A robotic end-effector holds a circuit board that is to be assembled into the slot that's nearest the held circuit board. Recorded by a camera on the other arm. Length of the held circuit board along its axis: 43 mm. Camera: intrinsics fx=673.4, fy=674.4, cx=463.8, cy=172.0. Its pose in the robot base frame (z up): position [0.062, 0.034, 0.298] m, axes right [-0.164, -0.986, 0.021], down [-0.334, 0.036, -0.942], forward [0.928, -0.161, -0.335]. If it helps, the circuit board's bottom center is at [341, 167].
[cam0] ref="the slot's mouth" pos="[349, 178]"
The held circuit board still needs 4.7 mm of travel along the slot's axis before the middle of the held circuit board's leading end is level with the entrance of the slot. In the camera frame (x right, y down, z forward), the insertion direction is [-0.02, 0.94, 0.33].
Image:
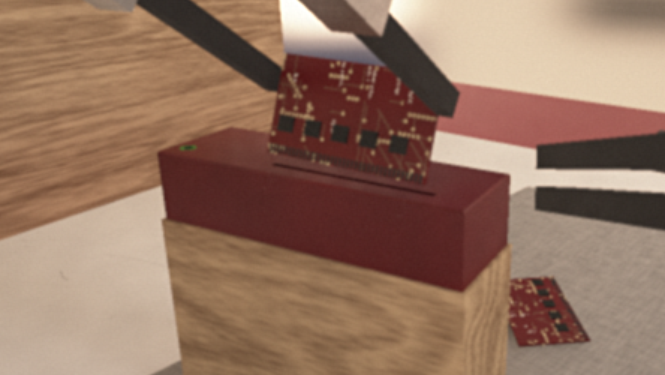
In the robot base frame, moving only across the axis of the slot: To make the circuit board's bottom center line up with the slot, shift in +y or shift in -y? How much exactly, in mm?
-y, 2.9 mm
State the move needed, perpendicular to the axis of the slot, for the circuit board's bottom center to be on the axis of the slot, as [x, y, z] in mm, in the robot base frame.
[-0.7, -2.9, 0.0]
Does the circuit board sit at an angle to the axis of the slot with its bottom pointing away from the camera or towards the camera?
Towards
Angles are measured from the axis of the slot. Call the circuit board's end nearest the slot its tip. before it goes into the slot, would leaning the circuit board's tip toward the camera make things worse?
yes
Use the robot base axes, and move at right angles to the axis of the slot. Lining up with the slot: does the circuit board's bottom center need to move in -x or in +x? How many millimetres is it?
-x, 0.7 mm
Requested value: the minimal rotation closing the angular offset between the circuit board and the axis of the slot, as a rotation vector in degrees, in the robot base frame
[-13, -16, 0]
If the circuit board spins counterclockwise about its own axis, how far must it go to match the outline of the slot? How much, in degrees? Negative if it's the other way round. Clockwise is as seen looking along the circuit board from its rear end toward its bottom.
1
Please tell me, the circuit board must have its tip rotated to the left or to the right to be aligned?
To the right.
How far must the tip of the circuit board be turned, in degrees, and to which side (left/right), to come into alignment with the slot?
13 degrees, right
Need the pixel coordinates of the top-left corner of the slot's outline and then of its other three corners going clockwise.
[271, 165], [275, 163], [435, 193], [432, 196]
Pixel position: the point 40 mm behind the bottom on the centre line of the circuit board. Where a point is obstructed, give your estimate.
[359, 71]
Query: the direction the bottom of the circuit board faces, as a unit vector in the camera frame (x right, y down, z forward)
[-0.19, 0.98, 0.02]
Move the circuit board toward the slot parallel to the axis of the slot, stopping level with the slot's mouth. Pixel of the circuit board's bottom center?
[342, 178]
